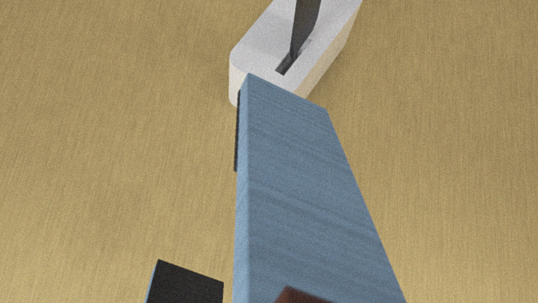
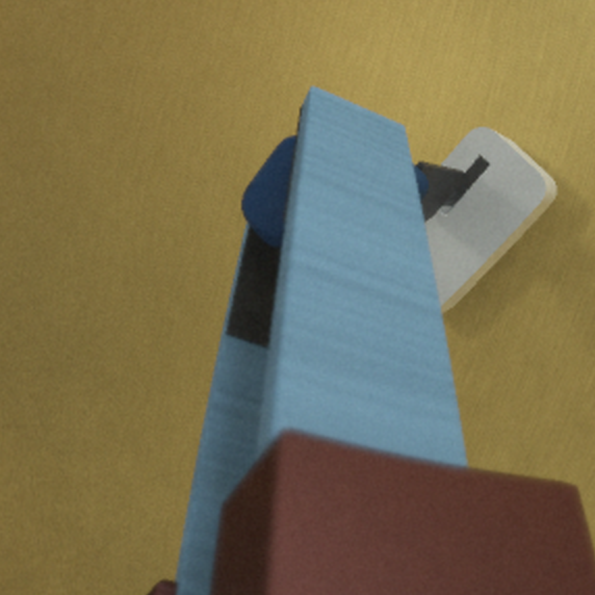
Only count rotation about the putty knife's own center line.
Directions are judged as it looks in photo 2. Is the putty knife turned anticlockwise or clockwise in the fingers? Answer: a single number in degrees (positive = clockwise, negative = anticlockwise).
3

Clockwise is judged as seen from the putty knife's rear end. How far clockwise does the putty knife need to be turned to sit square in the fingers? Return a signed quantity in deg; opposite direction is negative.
-3
